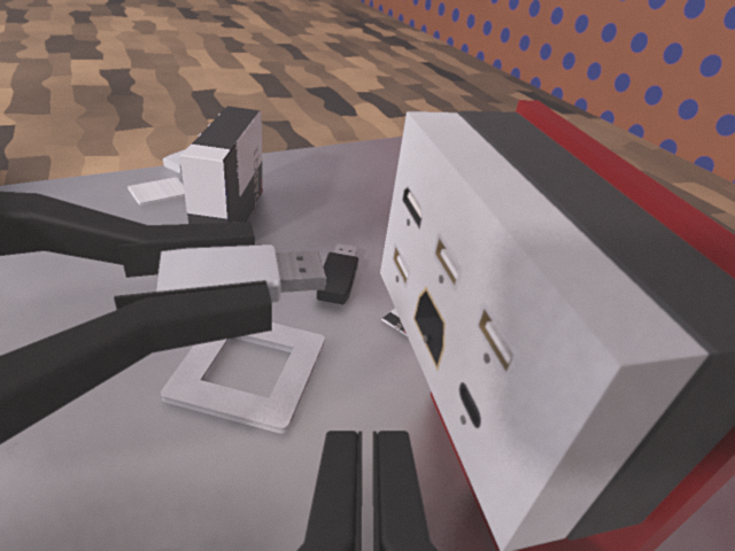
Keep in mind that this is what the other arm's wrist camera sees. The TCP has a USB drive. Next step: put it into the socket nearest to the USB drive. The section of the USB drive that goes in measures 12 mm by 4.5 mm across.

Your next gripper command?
It's lined up and straight, so guide it straight in.
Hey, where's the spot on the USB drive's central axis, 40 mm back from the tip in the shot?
(164, 279)
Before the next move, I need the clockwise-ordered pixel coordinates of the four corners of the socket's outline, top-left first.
(395, 245), (408, 271), (405, 284), (393, 258)
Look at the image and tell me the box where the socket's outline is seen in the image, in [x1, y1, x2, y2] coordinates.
[393, 245, 408, 284]
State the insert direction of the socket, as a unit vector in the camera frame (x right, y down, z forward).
[0.96, -0.06, 0.26]
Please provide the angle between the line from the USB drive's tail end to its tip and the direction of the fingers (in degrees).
4°
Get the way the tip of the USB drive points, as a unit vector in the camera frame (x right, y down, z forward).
[0.96, -0.06, 0.26]
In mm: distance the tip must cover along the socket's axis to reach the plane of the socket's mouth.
22.7 mm
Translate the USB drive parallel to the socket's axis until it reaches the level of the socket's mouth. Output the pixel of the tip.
(400, 265)
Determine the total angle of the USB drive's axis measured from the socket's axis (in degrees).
0°
